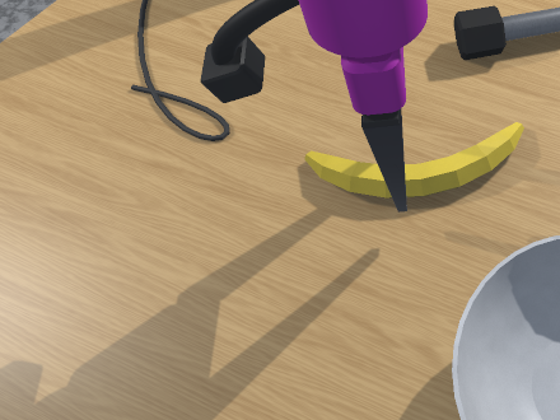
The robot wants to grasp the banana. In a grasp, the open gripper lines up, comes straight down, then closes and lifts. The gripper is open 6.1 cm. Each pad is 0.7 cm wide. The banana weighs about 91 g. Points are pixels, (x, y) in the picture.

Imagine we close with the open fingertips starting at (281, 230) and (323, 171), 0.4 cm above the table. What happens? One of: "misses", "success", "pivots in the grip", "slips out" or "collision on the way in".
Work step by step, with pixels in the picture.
Way in: a finger hits the banana at (323, 162).
Answer: collision on the way in
